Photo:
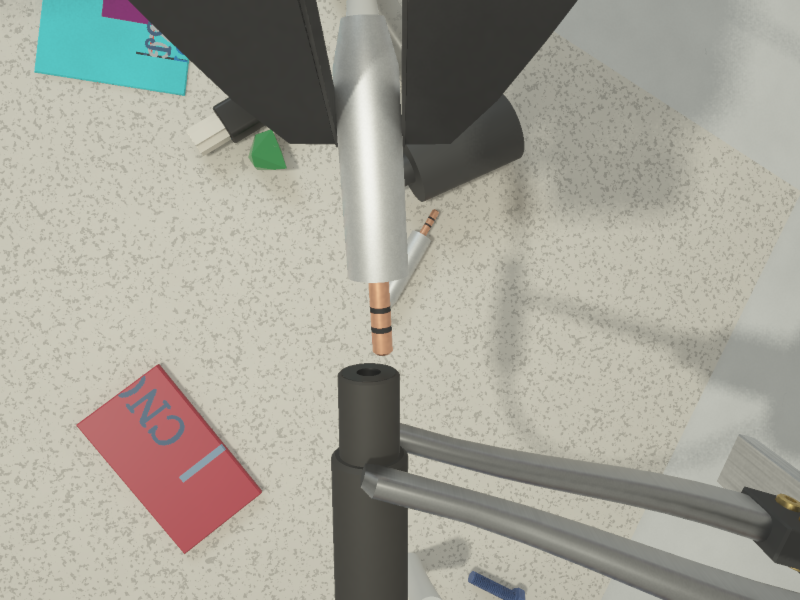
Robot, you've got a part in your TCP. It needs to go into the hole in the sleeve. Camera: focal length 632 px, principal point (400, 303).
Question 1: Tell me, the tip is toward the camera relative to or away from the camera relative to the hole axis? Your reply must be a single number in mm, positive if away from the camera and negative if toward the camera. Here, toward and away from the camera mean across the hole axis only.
2
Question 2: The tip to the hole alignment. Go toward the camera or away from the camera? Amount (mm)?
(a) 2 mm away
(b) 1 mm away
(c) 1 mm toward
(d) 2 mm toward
d
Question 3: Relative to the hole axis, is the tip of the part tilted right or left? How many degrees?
right, 3°
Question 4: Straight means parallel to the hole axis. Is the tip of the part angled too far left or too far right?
Too far right
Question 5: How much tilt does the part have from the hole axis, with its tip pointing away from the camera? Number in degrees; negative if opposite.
3
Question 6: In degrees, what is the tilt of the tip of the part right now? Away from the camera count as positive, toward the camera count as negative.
+3°
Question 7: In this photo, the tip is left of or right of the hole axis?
right
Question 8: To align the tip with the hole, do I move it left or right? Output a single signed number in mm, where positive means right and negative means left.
-2
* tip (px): (383, 353)
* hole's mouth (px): (368, 372)
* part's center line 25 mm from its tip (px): (374, 209)
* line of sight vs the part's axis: 69°
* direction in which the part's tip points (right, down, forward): [0.05, 0.96, 0.28]
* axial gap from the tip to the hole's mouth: 3 mm
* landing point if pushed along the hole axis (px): (383, 368)
